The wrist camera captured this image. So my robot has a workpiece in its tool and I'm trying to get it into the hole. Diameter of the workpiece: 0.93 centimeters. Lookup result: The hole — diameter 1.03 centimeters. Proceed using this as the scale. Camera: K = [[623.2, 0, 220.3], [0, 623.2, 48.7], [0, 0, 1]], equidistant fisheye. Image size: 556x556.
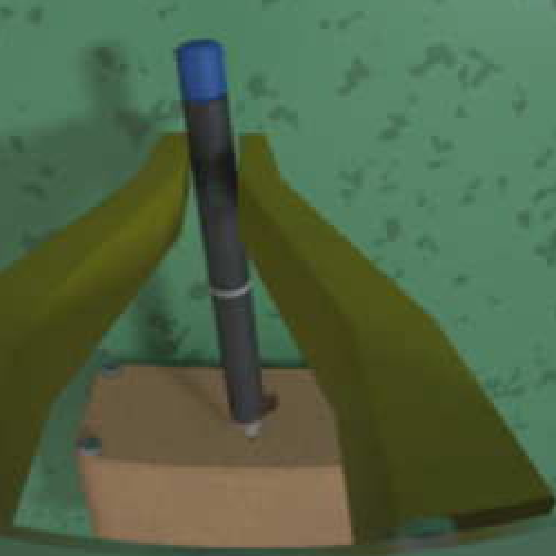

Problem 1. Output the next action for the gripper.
Swing the workpiece's rear end 7 degrees to the right, pivoting on its leading end. Shift the workpiece 2 mm to the right and 18 mm further from the camera. Then guide it straight in.
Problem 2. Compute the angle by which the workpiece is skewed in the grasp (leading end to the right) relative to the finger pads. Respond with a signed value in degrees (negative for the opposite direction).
7
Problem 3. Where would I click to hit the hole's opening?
(262, 402)
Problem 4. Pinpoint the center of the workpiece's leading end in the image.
(252, 439)
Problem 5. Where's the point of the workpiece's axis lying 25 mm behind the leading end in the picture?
(242, 375)
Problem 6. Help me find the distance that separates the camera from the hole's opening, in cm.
19.2 cm
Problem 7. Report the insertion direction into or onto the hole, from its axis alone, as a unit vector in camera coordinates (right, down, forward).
[0.00, 0.98, 0.22]
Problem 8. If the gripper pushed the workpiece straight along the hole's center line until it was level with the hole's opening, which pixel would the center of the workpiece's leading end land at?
(251, 446)
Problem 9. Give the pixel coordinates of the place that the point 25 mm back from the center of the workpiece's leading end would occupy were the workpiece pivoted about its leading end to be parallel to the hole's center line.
(255, 374)
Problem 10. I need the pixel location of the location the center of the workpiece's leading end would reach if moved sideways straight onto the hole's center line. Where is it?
(262, 395)
